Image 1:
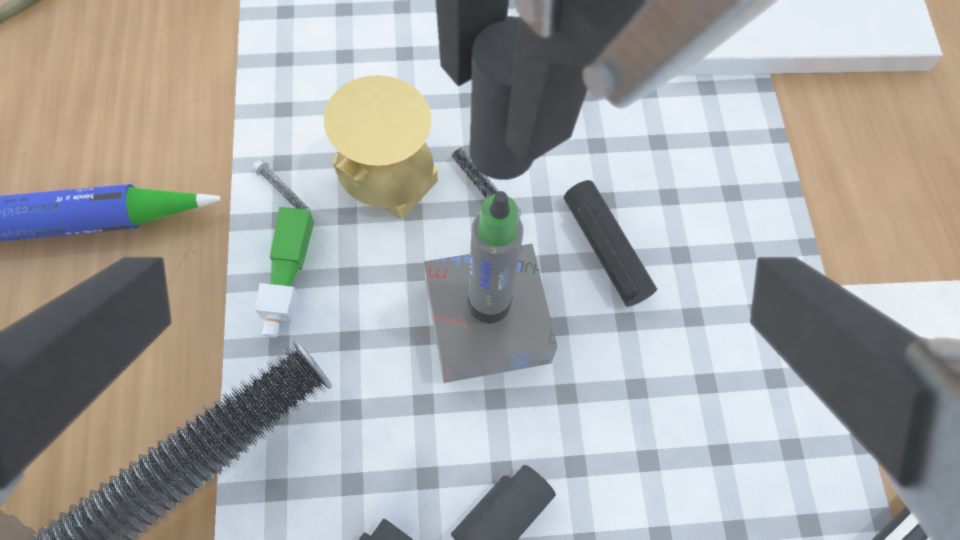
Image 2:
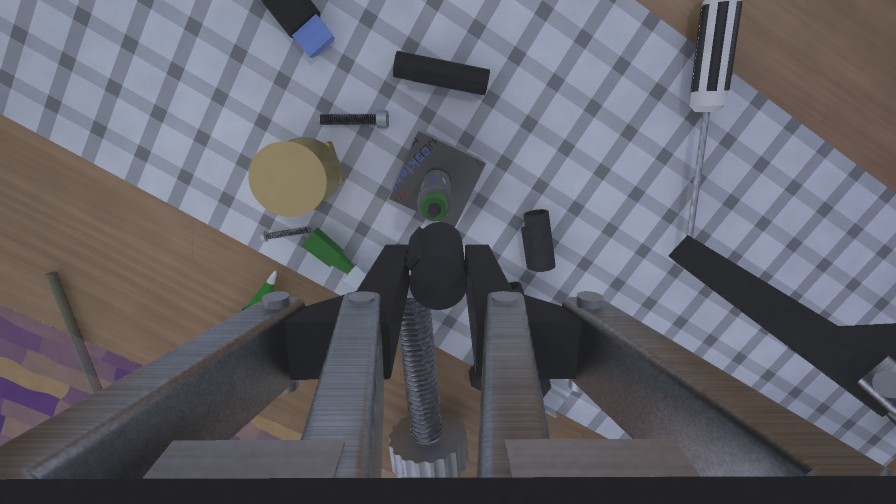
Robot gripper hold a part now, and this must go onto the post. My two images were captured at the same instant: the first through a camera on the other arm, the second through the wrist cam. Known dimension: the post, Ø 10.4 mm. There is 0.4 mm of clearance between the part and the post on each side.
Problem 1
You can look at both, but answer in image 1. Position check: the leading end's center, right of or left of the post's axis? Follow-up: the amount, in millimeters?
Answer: Left, 1 mm
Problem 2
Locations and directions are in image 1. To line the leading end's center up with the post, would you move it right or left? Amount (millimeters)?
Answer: Right, 1 mm
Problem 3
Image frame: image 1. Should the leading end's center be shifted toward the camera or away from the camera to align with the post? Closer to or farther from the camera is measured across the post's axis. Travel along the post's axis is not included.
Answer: Away
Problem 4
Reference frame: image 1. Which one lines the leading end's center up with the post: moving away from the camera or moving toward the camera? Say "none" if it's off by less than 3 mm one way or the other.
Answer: Away
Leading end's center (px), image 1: (502, 152)
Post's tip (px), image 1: (501, 196)
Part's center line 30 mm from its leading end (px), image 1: (511, 63)
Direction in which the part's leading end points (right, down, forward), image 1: [-0.03, 0.39, 0.92]
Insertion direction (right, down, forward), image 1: [-0.03, 0.39, 0.92]
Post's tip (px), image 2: (433, 213)
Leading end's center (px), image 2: (439, 243)
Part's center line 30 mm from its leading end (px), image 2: (438, 278)
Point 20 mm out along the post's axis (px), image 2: (432, 227)
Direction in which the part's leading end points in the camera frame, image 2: [-0.01, -0.30, 0.95]
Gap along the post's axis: 27 mm
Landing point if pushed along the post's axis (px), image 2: (440, 222)
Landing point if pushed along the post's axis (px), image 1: (496, 210)
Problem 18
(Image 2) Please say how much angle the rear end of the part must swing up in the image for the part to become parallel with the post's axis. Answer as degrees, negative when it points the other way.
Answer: 0
